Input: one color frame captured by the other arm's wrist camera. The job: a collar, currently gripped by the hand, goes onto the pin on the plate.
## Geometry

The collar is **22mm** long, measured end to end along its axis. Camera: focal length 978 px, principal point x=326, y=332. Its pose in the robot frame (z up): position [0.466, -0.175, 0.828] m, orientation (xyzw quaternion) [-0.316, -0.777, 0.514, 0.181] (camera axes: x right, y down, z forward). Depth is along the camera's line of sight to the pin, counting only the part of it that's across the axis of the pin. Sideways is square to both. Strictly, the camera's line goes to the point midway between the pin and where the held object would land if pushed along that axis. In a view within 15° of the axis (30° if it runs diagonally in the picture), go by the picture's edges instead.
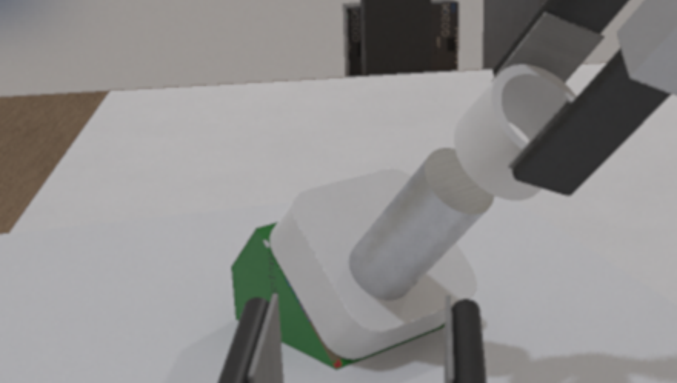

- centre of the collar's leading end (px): x=500, y=153
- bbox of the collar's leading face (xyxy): [453, 107, 546, 200]
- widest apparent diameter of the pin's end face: 80 px
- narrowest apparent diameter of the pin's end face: 54 px
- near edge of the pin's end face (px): x=441, y=201
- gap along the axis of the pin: 21.3 mm
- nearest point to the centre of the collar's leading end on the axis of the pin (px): x=496, y=140
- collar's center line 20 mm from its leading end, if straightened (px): x=539, y=111
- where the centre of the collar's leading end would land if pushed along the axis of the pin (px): x=464, y=193
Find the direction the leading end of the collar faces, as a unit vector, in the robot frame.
[-0.12, -0.73, -0.67]
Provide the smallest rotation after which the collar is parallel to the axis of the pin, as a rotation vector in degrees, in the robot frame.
[4, -3, 3]
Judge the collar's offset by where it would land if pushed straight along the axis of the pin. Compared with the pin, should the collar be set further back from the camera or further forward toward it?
Further back
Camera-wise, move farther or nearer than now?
Farther
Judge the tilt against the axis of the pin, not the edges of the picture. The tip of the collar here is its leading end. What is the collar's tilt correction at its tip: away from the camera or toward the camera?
The tip needs 5° toward the camera.
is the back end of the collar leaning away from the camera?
no
